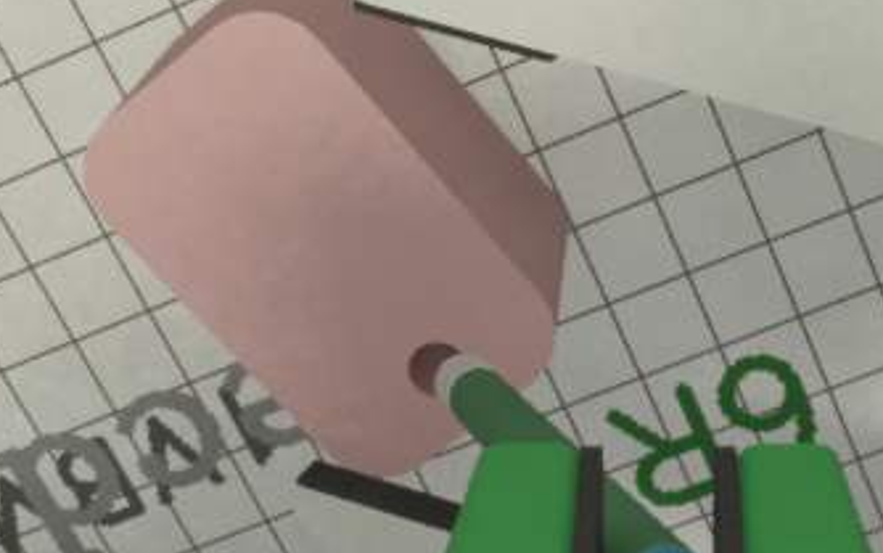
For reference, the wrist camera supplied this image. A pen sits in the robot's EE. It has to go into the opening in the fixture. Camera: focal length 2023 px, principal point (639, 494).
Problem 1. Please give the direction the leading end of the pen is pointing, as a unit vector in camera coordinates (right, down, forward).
[-0.27, -0.24, 0.93]
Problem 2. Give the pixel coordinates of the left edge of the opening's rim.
(408, 362)
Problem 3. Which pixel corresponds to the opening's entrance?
(438, 369)
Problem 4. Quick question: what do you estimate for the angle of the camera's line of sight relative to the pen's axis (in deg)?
15
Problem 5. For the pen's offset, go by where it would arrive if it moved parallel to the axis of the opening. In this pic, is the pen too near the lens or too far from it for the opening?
Too near
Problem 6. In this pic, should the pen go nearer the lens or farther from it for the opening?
Farther
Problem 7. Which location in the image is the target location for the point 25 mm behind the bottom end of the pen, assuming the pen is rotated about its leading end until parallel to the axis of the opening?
(442, 471)
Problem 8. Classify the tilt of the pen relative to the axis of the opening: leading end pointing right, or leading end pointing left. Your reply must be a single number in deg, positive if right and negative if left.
-13
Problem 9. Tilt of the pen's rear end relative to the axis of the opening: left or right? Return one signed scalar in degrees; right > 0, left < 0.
+13
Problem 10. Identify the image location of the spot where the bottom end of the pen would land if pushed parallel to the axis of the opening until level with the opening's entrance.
(469, 349)
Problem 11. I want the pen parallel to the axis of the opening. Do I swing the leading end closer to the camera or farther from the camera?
Closer
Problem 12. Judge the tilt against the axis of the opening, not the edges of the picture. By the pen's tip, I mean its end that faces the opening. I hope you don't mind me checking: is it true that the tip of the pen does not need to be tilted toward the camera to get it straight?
No
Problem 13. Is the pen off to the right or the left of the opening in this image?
The right
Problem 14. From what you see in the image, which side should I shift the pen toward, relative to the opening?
The left
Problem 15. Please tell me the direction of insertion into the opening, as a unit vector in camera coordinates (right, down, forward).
[0.01, -0.45, 0.89]
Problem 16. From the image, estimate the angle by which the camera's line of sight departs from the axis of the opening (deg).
24
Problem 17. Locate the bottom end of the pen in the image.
(462, 381)
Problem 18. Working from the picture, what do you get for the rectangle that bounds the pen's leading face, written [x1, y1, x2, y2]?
[441, 360, 482, 401]
